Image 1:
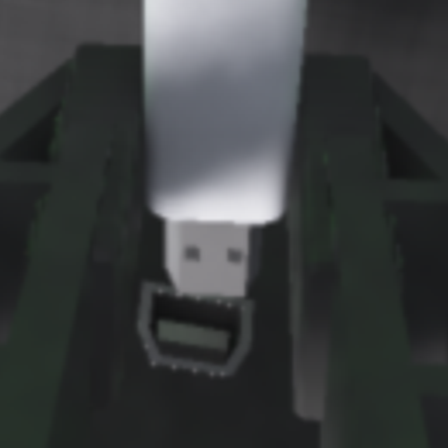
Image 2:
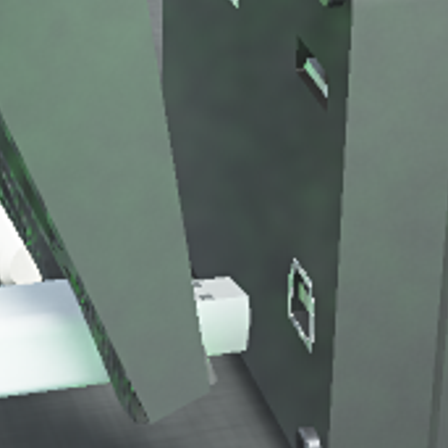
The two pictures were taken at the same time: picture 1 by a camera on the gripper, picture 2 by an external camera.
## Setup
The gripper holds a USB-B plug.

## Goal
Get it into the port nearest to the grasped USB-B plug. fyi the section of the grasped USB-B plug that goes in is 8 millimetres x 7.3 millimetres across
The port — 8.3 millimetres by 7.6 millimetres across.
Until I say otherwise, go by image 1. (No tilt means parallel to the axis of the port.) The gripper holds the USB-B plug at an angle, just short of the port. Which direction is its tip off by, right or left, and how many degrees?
Right, 7.9 degrees
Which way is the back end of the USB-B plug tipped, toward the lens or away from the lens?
Toward the lens
